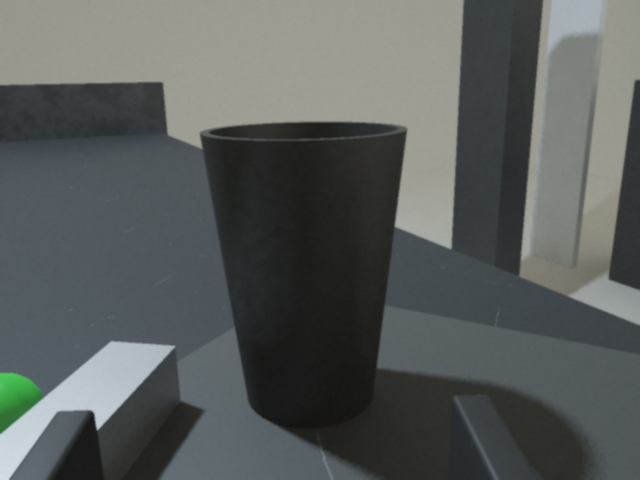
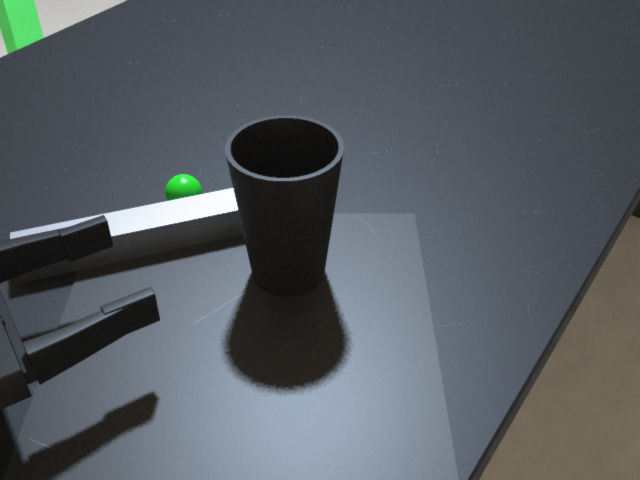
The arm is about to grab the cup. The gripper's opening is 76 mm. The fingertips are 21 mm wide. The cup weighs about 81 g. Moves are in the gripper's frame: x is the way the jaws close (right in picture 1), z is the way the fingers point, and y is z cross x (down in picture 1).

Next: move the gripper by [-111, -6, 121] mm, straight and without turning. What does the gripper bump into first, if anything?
Nothing

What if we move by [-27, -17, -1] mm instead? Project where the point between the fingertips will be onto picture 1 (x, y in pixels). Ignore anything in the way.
[142, 387]

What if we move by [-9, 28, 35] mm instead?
[253, 457]

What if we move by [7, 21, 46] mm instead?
[306, 414]

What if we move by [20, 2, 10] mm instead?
[361, 425]
